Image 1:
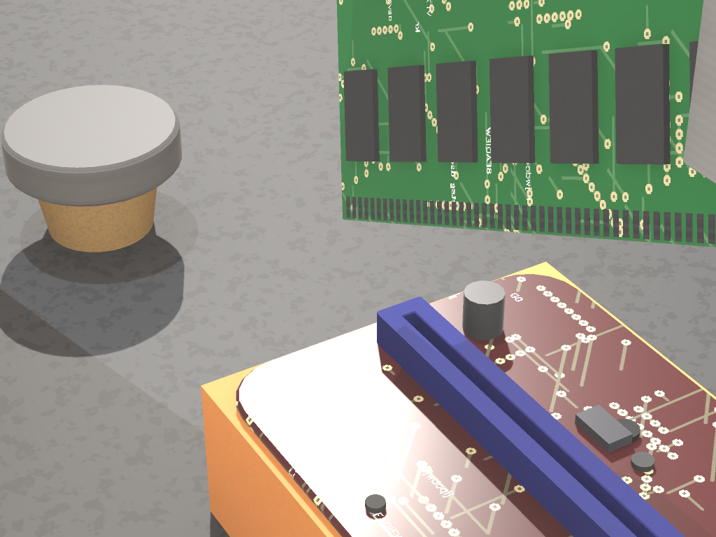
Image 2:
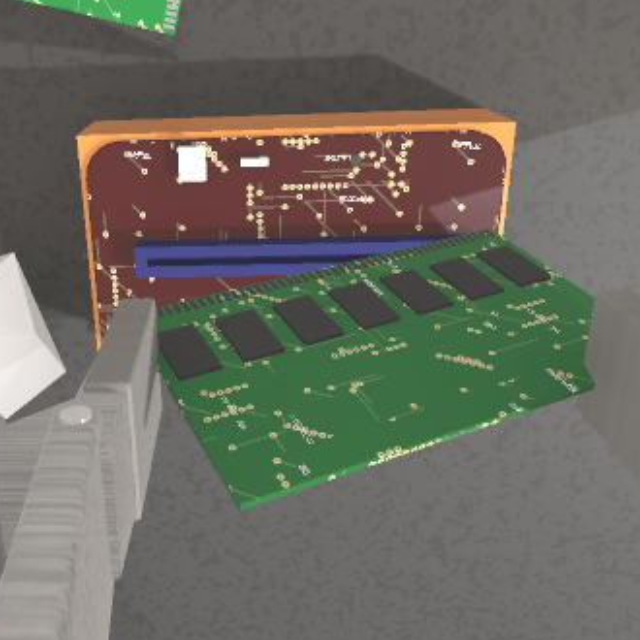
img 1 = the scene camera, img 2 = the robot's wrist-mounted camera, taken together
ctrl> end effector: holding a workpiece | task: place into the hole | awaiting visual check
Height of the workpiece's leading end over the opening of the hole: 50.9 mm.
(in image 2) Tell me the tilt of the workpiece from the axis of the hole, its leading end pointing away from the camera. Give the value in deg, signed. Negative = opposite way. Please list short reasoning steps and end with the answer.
Leading end at (323, 270)
50 mm back along its center line: (460, 401)
If it were straight, that would be at (352, 362)
The difference has a component of 82.0 px further from the camera
At about 4.81 px/mm, that's 82.0 / 4.81 = 17.0 mm
Its tail end leans asin(17.0 / 50) = 20° that way, so its leading end points nearer to the camera
Final answer: -20
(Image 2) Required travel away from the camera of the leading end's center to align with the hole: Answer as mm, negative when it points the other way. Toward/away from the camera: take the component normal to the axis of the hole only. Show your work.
Image 2: leading end at (323, 270), hole at (307, 259)
Image 1: leading end at (519, 232), hole at (570, 464)
Let g be the gap along the axis, d the offset away from image 2's camera, and s the offset to the right in image 2
s ≈ 3.4 mm
In image 2 it looks 3.5 mm out along the axis: 0.32 g + 0.95 d - 0.02 s = 3.5
In image 1 it looks 32.2 mm out along the axis: 0.76 g + 0.55 d + 0.36 s = 32.2
Solving: g = 50.3 mm, d = -13.2 mm
Final answer: +13.2
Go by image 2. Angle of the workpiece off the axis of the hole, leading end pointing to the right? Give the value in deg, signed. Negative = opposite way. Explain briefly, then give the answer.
Leading end at (323, 270)
50 mm back along its center line: (460, 401)
If it were straight, that would be at (352, 362)
The difference has a component of 97.5 px to the right
At about 5.62 px/mm, that's 97.5 / 5.62 = 17.3 mm
Its tail end leans asin(17.3 / 50) = 20° that way, so its leading end points to the left
Final answer: -20
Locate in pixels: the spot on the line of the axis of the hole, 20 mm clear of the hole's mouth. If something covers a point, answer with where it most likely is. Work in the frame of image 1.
(579, 369)
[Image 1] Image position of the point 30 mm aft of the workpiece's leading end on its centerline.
(515, 21)
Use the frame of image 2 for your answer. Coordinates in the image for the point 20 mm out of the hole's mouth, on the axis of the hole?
(313, 281)
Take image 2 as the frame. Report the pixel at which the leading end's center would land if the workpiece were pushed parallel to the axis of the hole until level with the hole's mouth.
(306, 214)
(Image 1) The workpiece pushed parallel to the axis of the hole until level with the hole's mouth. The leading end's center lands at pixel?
(502, 496)
